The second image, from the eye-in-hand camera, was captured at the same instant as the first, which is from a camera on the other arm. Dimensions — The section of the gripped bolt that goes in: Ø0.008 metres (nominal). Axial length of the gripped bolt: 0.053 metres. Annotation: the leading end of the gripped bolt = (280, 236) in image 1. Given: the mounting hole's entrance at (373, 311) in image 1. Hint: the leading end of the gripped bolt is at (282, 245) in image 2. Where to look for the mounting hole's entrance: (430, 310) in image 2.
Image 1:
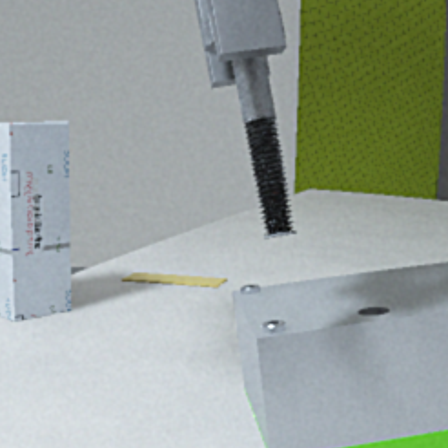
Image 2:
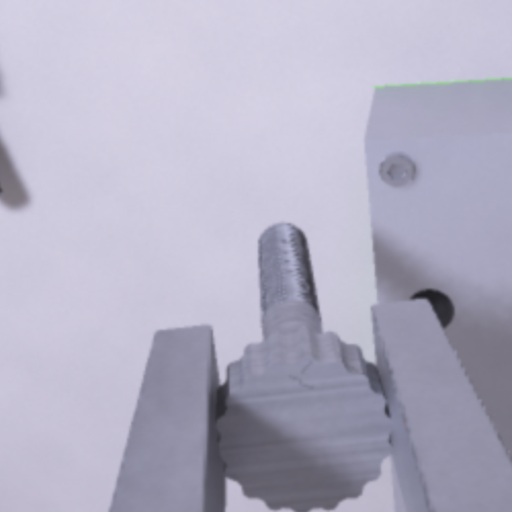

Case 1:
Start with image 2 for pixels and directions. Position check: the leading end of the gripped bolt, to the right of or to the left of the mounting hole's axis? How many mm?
Left, 26.1 mm
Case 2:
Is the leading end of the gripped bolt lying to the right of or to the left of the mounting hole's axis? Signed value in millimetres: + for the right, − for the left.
-26.1
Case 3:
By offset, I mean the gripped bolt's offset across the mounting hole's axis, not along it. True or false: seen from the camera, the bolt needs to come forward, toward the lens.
False
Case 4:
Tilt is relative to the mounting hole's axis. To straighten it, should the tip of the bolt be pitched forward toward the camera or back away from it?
The tip should be pitched forward toward the camera.
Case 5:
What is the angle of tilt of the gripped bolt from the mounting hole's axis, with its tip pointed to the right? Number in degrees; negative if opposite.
-10
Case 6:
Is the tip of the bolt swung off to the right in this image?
No.
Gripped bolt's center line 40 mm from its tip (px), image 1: (250, 69)
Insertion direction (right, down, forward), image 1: [0.14, 0.92, 0.37]
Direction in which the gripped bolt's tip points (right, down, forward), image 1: [0.17, 0.97, 0.19]
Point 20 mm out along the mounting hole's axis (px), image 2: (429, 368)
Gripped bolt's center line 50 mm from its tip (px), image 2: (302, 419)
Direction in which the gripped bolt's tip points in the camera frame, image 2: [-0.03, -0.29, 0.96]
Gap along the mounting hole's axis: 26.9 mm
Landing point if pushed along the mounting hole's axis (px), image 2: (303, 182)
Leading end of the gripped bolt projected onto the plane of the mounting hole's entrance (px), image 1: (293, 346)
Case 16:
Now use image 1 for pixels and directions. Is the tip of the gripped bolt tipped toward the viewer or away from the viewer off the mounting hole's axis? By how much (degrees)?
Toward, 10°
